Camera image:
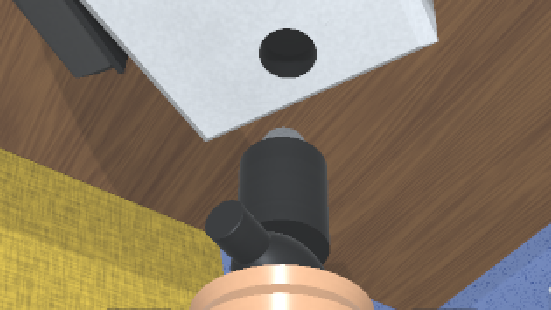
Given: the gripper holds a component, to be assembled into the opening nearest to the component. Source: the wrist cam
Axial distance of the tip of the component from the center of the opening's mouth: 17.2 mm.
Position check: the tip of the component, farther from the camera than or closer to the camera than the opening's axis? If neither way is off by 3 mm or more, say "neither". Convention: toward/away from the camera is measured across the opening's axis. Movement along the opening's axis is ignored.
neither
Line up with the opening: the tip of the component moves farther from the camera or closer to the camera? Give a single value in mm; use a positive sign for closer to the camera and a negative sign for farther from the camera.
1.3
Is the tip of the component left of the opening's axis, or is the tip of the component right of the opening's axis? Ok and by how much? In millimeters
0.3 mm left
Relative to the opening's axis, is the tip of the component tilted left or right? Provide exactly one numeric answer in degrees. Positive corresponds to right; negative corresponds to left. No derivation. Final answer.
-1
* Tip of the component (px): (283, 142)
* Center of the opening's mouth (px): (287, 54)
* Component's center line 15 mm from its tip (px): (282, 224)
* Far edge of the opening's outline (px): (287, 78)
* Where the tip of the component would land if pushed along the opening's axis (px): (285, 61)
